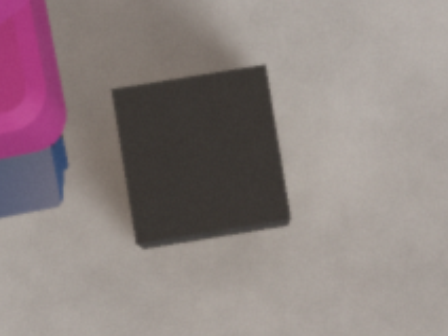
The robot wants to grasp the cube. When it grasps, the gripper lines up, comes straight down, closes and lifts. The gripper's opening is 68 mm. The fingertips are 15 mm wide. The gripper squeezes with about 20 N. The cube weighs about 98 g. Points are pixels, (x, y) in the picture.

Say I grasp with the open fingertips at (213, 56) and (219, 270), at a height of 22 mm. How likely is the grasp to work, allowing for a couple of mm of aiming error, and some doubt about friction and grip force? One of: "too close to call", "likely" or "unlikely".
likely
